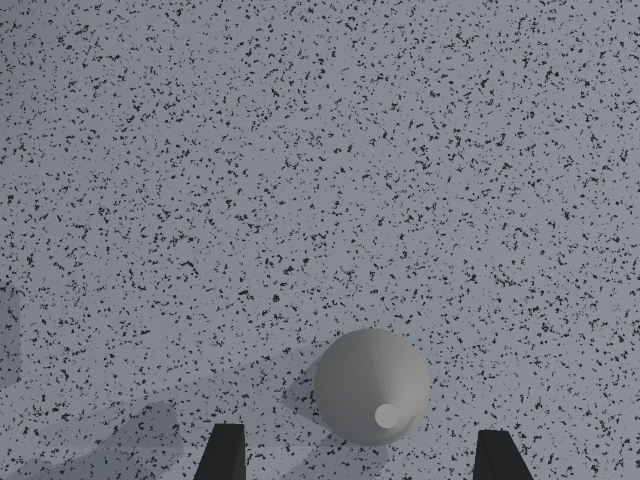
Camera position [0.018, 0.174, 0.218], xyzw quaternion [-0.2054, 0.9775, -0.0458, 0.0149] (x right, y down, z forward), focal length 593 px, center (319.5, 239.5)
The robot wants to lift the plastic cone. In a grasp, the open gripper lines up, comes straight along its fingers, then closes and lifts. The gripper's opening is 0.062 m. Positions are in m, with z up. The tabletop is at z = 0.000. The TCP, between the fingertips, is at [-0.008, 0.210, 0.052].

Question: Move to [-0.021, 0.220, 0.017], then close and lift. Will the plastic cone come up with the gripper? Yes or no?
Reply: No
